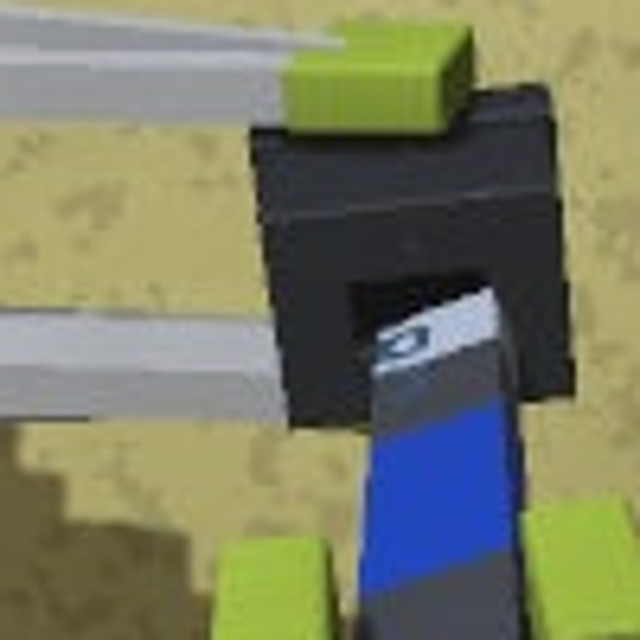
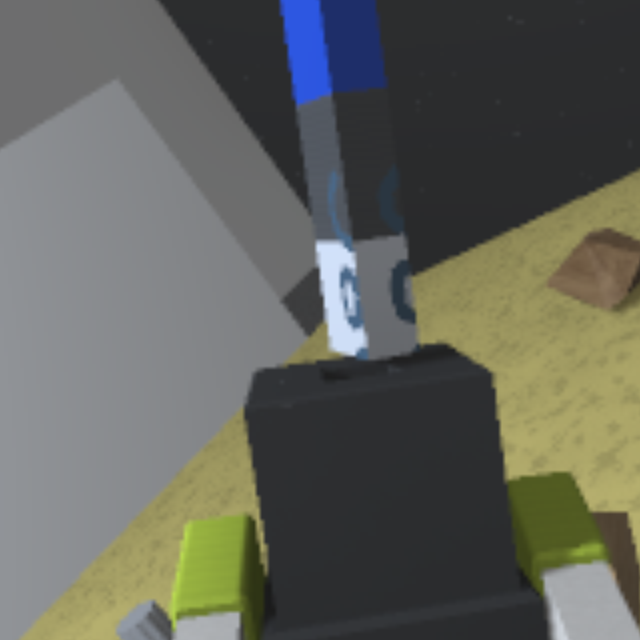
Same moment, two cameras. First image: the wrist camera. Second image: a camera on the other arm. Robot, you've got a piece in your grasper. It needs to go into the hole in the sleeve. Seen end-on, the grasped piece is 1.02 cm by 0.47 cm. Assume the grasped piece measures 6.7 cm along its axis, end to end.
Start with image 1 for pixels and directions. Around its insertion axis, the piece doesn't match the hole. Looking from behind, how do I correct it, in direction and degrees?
Clockwise by 16°
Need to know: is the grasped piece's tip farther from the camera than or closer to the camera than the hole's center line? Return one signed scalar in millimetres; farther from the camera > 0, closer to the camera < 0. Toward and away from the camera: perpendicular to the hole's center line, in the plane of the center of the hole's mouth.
1.7
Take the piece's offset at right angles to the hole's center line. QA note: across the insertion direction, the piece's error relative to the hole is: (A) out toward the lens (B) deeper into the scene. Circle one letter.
B
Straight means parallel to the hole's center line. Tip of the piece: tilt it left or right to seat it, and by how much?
Left by 3°
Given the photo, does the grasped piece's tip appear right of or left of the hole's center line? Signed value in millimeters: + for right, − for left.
1.8
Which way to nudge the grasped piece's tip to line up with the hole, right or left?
left
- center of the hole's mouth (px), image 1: (421, 311)
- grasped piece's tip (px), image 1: (445, 333)
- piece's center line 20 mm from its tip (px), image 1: (446, 439)
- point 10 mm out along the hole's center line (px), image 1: (426, 358)
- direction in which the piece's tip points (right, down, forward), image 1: [0.00, -0.41, 0.91]
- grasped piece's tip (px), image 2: (373, 350)
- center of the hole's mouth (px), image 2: (358, 369)
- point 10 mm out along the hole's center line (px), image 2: (341, 254)
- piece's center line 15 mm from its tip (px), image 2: (350, 179)
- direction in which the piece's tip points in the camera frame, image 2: [0.13, 0.97, 0.19]
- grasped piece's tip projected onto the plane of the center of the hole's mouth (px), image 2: (375, 364)
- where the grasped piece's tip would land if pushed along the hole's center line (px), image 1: (445, 327)
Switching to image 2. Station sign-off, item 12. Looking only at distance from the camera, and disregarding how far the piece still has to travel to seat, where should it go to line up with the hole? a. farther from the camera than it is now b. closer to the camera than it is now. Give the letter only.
b
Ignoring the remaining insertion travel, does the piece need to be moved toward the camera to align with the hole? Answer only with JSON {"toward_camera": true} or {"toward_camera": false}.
{"toward_camera": true}
